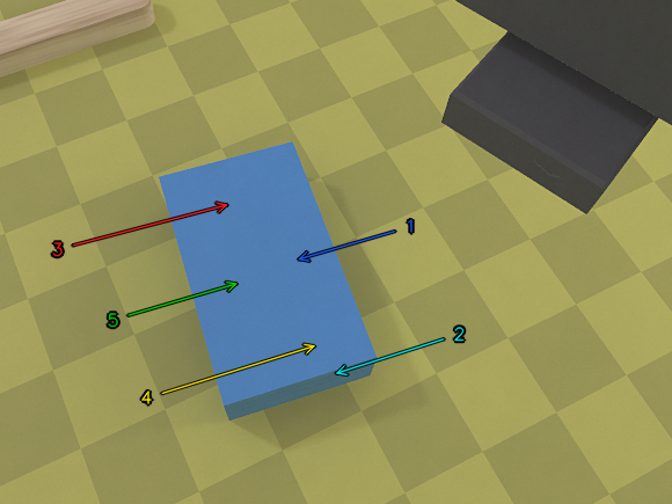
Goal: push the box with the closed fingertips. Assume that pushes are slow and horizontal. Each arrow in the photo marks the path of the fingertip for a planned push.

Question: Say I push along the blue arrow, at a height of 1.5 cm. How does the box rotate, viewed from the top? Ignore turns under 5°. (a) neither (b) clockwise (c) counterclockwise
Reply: a
